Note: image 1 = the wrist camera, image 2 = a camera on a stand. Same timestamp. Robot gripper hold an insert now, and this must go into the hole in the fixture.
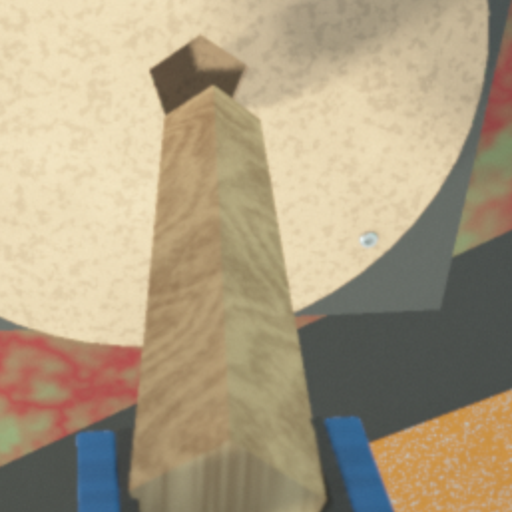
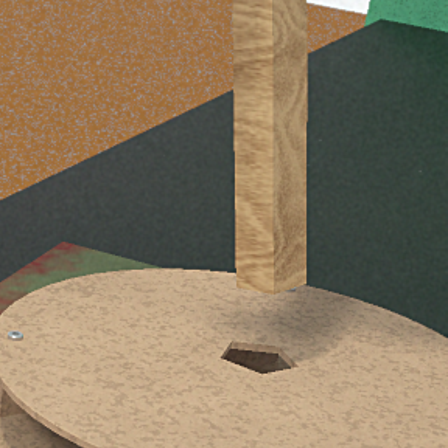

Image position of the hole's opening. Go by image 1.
[198, 83]

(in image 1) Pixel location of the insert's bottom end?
[211, 132]

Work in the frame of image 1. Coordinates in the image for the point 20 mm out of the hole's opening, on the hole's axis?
[210, 124]

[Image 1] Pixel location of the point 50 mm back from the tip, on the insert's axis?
[216, 254]

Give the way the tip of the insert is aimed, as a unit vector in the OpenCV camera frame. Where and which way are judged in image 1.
[0.06, -0.42, 0.91]

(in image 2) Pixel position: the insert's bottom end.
[269, 281]

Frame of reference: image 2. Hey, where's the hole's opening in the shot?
[258, 357]

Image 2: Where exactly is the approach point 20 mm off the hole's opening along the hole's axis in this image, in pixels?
[269, 296]

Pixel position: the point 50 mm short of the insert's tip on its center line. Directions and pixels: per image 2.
[269, 118]

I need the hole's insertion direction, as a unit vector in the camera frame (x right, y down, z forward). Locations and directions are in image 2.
[-0.06, 0.90, 0.44]

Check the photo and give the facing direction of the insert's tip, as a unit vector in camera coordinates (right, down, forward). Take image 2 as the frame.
[0.11, 0.91, 0.40]

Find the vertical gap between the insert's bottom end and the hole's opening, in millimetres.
24.7 mm

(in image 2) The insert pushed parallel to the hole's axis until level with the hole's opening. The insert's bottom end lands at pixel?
[255, 356]

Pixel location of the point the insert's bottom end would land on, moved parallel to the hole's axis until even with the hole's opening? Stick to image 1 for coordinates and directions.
[196, 80]

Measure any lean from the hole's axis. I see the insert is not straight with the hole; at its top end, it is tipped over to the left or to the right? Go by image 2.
It is tipped to the left.

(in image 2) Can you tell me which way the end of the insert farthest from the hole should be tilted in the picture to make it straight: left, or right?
Right

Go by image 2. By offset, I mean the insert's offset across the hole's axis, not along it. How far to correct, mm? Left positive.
-0.8 mm

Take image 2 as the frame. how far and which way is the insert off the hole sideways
0.8 mm left
